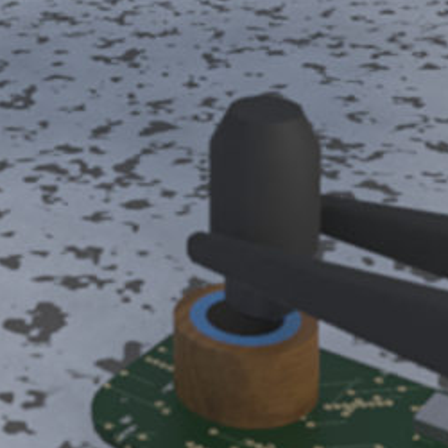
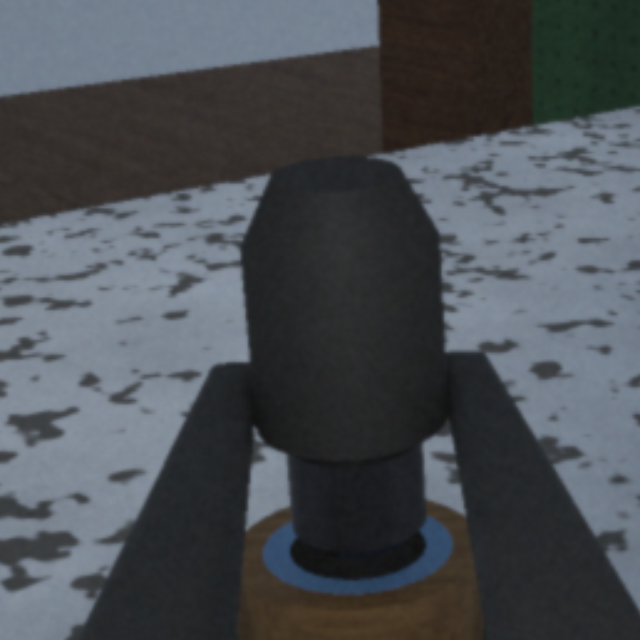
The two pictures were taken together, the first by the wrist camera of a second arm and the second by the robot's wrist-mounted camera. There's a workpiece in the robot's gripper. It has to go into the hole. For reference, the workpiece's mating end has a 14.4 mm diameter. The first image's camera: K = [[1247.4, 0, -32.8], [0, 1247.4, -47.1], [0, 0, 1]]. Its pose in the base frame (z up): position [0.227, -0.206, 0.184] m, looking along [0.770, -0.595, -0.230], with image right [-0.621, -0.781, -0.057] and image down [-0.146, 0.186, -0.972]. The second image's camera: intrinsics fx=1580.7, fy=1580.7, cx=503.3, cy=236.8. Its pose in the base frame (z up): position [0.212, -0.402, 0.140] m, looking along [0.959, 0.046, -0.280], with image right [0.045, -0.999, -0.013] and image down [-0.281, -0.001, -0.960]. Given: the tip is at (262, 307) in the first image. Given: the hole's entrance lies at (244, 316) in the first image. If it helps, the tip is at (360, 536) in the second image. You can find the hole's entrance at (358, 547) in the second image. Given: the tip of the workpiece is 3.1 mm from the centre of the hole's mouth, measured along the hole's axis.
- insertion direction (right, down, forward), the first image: [0.06, 0.97, 0.23]
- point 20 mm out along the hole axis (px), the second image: (351, 377)
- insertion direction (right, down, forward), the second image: [0.01, 0.96, 0.28]
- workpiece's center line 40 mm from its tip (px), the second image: (336, 179)
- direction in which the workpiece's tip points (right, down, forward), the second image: [0.03, 0.95, 0.31]
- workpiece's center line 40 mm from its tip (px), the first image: (265, 111)
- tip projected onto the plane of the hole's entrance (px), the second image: (362, 562)
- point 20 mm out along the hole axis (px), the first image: (244, 220)
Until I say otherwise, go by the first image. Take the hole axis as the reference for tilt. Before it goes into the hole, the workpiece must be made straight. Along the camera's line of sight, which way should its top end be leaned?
Away from the camera
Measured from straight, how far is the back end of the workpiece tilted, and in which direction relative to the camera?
2°, toward the camera
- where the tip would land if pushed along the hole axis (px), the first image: (262, 321)
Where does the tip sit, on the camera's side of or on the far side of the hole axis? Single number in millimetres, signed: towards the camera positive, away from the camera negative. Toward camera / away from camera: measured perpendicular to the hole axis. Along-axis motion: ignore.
1.5
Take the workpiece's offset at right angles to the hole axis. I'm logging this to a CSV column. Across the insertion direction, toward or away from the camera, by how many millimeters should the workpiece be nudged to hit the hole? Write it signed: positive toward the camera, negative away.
-1.5
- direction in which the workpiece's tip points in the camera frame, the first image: [0.05, 0.96, 0.27]
